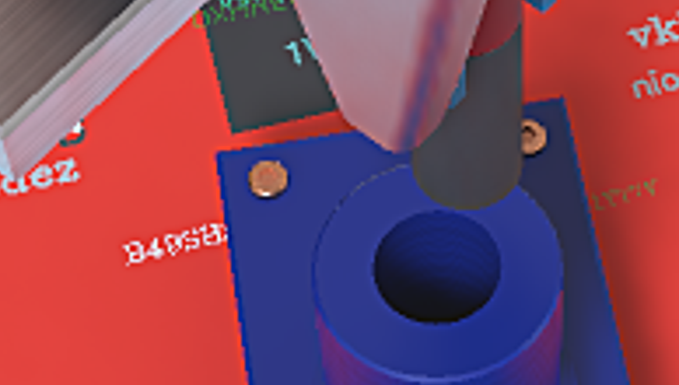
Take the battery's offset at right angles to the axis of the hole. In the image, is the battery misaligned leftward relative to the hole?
No
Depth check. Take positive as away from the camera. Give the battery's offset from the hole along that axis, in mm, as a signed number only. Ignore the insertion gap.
+5
